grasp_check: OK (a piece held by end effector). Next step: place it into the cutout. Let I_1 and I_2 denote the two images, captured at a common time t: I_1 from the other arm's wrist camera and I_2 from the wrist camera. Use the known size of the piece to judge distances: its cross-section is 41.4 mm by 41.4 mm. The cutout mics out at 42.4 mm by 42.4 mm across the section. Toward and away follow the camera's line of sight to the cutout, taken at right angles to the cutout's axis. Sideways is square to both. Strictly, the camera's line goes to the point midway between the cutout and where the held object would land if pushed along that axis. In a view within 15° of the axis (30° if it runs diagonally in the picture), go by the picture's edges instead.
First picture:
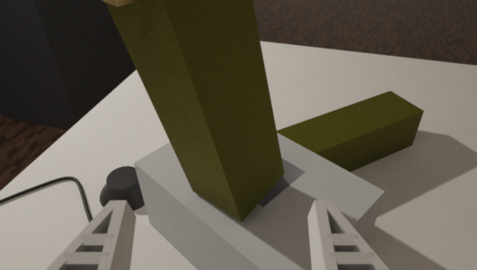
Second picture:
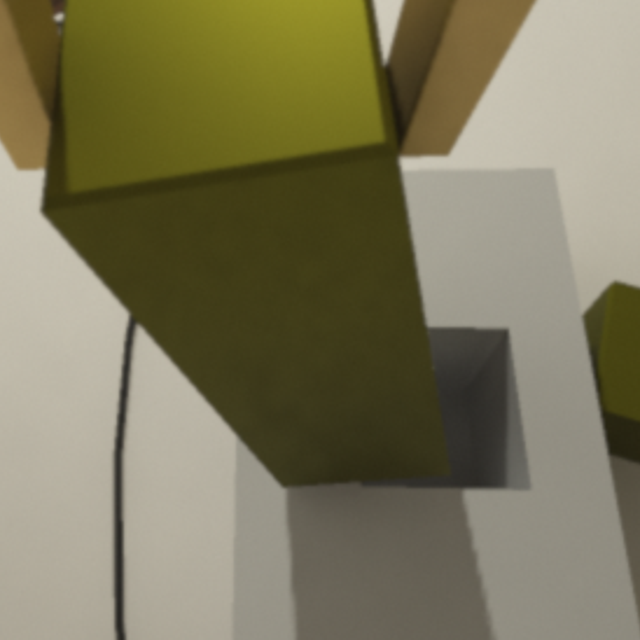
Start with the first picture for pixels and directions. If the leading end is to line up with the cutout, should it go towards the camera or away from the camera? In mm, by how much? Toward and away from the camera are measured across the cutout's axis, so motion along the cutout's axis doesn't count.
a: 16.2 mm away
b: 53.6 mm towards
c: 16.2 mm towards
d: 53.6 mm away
a

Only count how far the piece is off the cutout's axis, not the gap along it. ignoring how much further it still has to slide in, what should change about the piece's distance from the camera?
make it farther

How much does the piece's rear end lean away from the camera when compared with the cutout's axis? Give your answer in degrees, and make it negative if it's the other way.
-5

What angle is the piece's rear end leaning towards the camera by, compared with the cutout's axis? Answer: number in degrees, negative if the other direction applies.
5

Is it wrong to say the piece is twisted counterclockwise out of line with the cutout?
No

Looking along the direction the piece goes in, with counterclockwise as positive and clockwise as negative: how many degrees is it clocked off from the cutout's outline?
3°

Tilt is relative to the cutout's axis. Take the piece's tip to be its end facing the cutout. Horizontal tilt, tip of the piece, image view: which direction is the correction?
Left

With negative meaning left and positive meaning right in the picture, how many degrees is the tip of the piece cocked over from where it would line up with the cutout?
10°
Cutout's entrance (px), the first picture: x=260, y=172
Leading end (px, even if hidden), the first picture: x=238, y=183
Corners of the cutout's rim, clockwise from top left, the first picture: x=215, y=173, x=258, y=144, x=305, y=172, x=263, y=207
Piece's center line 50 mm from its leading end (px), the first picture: x=219, y=125
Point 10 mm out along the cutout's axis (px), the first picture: x=260, y=161
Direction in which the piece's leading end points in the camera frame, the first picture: [0.20, 0.71, 0.67]
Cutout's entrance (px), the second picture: x=437, y=404
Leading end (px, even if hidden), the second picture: x=356, y=400
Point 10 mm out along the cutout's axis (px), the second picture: x=443, y=394
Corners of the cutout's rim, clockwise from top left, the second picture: x=352, y=327, x=508, y=327, x=531, y=490, x=360, y=486
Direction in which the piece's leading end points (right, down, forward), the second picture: [0.27, 0.52, 0.81]
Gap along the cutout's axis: 6.1 mm
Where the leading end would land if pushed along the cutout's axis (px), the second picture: x=355, y=406
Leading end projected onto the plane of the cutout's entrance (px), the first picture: x=238, y=190
